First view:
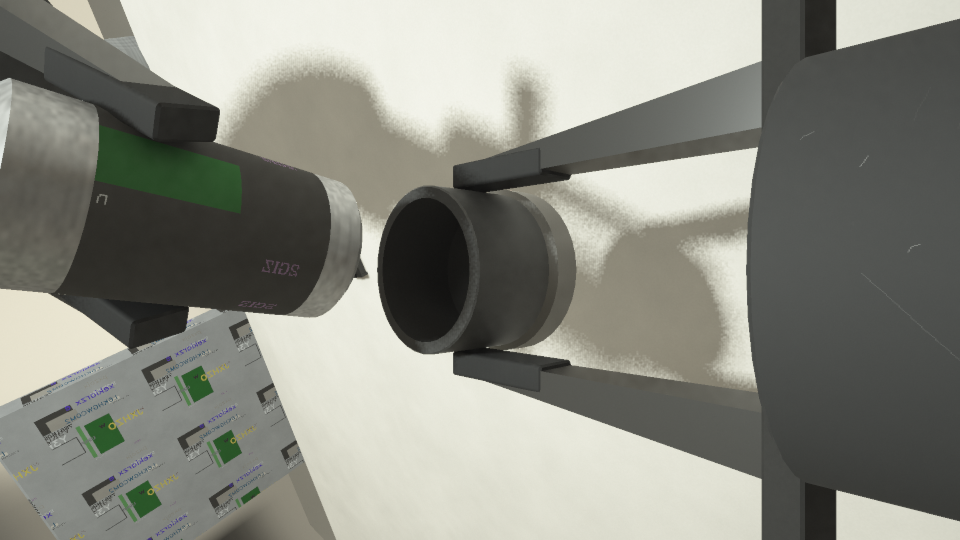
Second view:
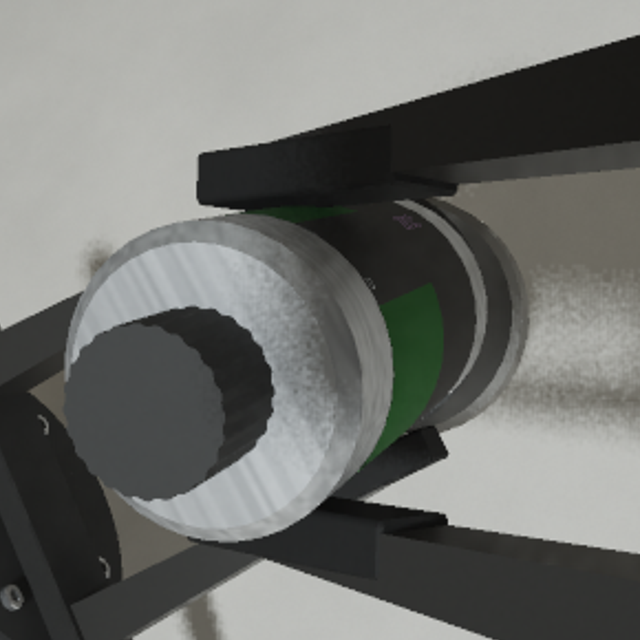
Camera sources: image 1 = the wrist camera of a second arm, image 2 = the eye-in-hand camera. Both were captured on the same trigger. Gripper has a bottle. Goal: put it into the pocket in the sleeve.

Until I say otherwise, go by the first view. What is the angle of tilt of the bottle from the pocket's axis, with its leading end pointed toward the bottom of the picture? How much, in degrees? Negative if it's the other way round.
9

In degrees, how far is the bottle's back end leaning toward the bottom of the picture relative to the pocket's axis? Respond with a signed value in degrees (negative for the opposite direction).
-9

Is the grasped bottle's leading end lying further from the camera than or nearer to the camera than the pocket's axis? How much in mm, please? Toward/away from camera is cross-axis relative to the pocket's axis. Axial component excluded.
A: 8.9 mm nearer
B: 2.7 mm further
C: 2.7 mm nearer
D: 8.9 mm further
D

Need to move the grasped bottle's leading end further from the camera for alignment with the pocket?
no

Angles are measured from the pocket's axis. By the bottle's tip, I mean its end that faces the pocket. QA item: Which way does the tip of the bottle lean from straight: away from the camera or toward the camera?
The tip leans 5° away from the camera.

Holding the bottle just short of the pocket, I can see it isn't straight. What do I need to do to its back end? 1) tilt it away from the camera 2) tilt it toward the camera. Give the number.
1
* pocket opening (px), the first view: (421, 269)
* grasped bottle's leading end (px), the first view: (326, 249)
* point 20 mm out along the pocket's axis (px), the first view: (351, 269)
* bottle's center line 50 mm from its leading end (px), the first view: (71, 198)
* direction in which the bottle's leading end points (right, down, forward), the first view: [0.67, 0.15, 0.73]
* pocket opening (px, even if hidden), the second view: (355, 311)
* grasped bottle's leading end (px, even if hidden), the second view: (377, 306)
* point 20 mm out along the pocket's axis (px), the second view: (316, 305)
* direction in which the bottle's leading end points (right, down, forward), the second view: [0.40, -0.16, 0.90]
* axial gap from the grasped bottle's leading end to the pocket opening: 21.9 mm
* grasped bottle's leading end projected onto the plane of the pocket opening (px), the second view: (414, 312)
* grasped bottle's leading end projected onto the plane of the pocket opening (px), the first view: (402, 251)
